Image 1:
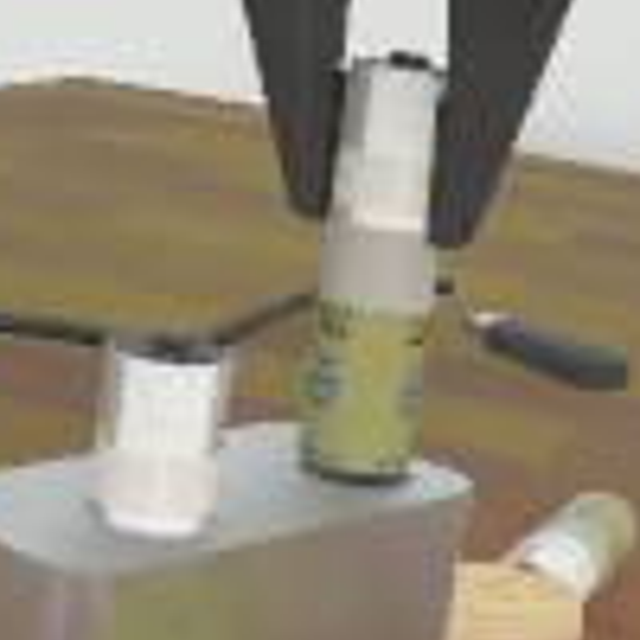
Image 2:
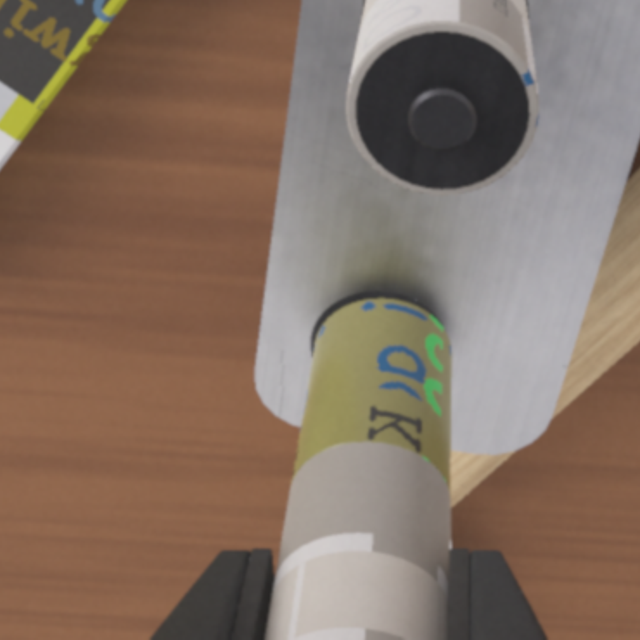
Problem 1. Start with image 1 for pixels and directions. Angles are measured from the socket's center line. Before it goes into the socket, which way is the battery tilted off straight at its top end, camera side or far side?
Far side
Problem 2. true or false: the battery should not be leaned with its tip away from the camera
false
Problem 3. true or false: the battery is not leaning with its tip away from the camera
true
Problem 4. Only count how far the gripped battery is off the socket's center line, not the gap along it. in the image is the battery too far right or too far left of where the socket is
too far left
